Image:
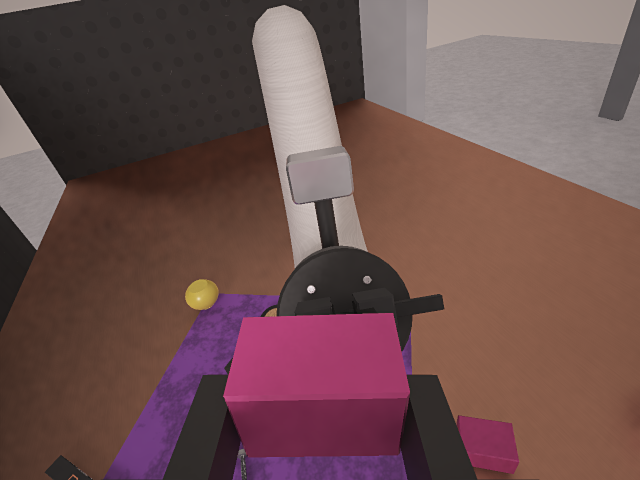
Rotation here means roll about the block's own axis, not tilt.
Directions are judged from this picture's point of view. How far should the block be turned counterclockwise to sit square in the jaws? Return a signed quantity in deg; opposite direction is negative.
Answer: -3
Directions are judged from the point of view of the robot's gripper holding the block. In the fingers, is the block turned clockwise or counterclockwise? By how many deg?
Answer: Counterclockwise, 3°
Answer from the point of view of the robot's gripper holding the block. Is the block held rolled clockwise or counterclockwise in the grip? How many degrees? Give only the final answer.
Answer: Counterclockwise, 3°
